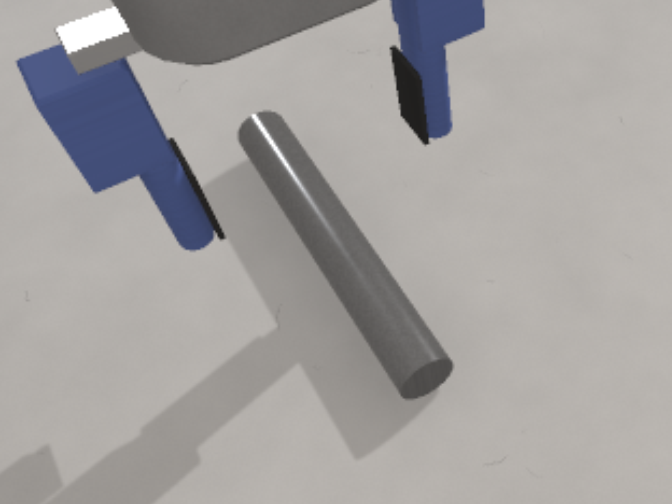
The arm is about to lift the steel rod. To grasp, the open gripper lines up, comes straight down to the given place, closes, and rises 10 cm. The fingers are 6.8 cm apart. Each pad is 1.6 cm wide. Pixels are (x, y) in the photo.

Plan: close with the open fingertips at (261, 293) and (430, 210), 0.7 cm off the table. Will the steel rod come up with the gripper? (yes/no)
yes
